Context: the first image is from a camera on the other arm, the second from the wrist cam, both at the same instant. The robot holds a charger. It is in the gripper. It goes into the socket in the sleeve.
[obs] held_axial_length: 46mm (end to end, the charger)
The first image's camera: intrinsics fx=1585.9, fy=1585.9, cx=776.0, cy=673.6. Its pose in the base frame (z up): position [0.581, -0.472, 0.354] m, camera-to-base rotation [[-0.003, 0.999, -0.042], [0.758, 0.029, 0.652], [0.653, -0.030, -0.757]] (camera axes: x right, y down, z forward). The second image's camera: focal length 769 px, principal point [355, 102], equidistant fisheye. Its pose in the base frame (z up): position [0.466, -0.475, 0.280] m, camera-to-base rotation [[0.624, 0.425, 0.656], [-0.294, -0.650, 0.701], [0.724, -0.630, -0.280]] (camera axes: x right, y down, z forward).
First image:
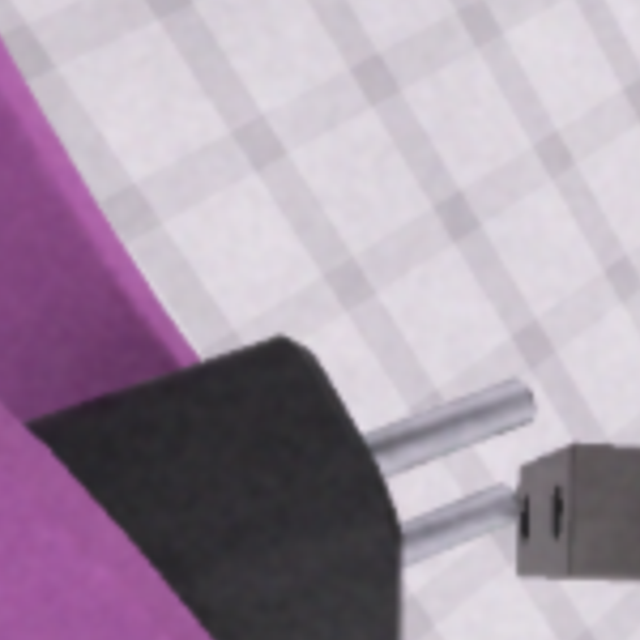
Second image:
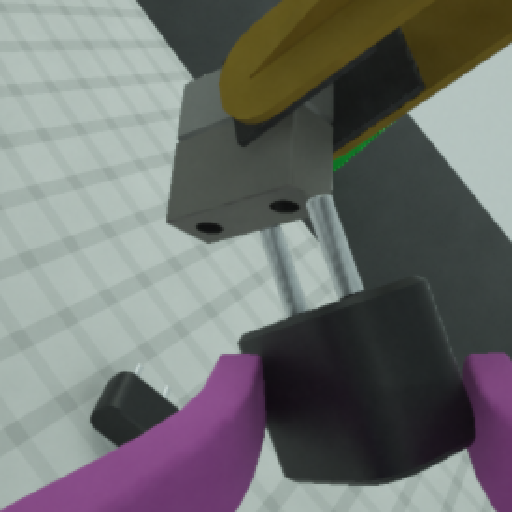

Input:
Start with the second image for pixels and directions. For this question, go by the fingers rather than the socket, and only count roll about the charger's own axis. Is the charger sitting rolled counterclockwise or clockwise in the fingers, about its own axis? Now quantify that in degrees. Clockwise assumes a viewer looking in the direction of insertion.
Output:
Clockwise, 32.5°
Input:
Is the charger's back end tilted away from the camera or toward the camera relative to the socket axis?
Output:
Away
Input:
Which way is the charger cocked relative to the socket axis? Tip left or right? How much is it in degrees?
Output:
Left, 20.9°
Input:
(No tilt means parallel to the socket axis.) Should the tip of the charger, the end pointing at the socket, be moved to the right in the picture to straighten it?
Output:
Yes
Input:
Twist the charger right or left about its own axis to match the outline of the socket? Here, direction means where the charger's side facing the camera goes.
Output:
Right
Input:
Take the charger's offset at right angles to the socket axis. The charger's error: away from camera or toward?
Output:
Toward the camera.
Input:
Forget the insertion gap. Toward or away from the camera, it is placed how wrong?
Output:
Too much toward the camera
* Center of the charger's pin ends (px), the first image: [520, 451]
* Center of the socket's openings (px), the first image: [540, 515]
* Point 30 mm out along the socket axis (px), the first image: [242, 501]
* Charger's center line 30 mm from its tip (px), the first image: [218, 571]
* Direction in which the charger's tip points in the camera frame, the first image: [0.83, -0.41, 0.38]
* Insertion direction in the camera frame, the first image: [0.95, 0.02, 0.32]
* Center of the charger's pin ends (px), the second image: [292, 213]
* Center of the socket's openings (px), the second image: [245, 218]
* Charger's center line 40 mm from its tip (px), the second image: [367, 431]
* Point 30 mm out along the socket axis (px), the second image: [236, 370]
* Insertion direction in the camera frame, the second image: [0.00, -0.84, 0.54]
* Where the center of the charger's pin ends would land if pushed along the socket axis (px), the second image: [293, 188]
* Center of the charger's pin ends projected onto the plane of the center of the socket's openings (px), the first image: [569, 454]
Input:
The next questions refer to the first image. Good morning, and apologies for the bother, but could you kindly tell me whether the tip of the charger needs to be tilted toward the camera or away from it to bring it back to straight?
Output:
Toward
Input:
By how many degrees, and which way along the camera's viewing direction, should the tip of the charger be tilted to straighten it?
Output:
9.0° toward the camera
